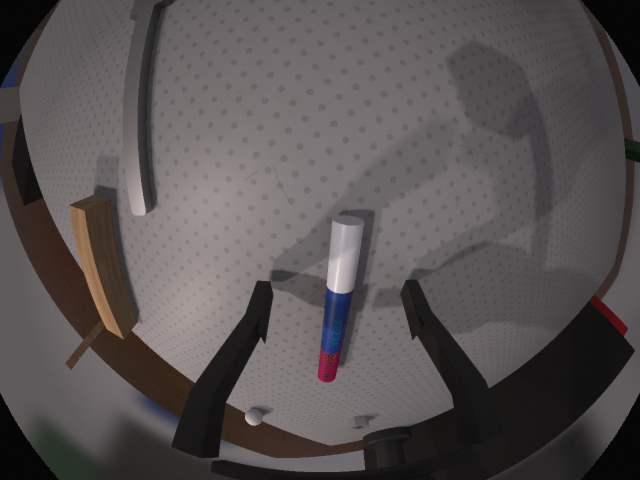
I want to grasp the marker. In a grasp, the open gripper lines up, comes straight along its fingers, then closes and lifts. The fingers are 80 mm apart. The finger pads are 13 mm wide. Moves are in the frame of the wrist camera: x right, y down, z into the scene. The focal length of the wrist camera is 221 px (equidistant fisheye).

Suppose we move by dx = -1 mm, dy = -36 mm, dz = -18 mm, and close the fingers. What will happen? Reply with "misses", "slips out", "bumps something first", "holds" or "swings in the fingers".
holds

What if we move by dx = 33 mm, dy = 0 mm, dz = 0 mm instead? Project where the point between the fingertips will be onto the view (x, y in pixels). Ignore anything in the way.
[391, 287]
